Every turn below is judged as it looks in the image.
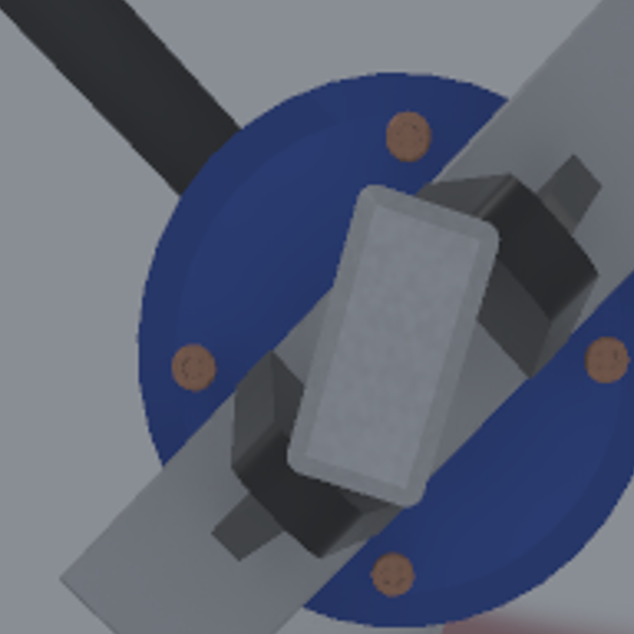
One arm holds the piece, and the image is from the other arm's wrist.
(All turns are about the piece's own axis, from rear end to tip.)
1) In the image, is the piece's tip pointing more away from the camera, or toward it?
Toward
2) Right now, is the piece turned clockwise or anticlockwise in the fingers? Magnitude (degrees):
Anticlockwise, 28 deg
